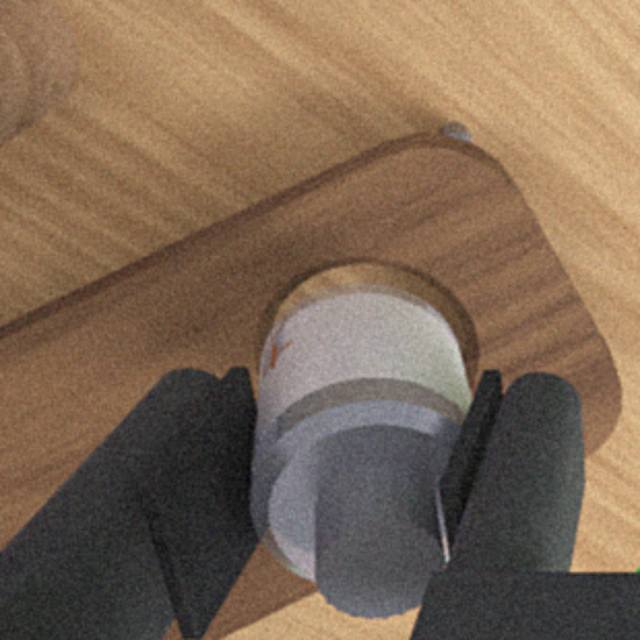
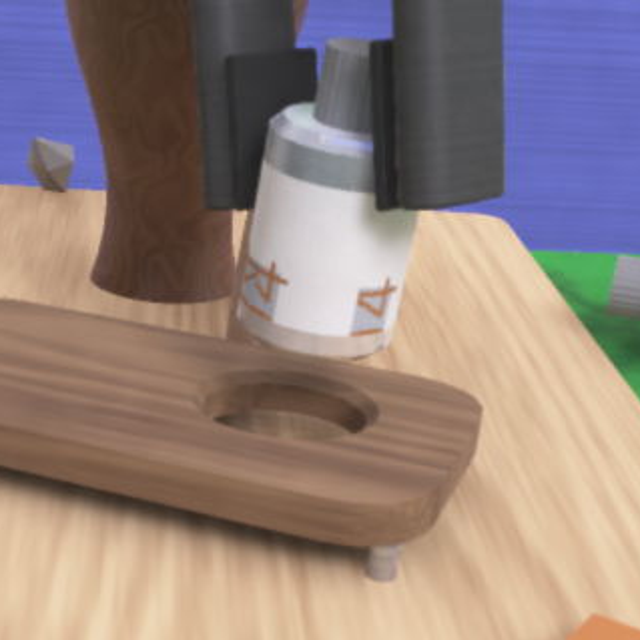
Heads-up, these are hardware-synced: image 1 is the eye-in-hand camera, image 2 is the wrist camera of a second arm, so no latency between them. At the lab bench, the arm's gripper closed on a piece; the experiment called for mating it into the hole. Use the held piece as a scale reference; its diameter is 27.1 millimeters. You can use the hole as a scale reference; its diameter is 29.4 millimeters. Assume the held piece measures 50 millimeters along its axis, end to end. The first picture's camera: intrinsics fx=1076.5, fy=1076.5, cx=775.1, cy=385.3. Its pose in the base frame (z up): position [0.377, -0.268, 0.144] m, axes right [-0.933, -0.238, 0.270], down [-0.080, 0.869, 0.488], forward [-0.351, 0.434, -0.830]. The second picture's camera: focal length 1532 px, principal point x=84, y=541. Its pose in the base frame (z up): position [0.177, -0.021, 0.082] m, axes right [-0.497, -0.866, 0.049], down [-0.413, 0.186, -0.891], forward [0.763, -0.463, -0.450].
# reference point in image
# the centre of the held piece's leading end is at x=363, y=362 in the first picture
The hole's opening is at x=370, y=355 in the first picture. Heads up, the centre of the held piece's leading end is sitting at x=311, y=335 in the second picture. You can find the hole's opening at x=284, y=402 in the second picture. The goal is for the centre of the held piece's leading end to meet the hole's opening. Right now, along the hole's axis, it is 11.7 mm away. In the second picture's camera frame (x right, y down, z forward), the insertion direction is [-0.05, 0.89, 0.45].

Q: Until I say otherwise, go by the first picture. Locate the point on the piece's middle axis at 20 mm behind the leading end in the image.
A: x=369, y=432
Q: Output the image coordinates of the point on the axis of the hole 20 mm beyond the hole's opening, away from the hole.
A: x=364, y=420
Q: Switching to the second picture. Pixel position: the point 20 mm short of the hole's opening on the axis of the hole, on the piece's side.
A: x=297, y=294
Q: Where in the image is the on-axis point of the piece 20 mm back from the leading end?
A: x=333, y=226
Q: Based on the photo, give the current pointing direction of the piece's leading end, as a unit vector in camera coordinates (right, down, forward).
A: [-0.11, 0.86, 0.50]
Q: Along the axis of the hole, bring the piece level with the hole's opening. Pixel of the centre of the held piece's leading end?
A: x=304, y=397
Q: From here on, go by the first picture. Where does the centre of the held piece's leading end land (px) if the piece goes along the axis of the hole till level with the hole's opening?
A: x=367, y=327
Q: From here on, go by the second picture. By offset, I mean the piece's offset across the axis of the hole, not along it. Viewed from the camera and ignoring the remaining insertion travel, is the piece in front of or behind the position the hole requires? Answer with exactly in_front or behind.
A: behind
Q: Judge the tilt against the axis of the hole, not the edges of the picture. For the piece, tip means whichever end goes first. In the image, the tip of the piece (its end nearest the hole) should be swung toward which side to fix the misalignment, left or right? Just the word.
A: right
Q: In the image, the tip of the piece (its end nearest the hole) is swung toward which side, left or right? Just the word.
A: left
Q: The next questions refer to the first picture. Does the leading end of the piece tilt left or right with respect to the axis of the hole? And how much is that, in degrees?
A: 5° left
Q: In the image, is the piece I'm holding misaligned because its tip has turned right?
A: No
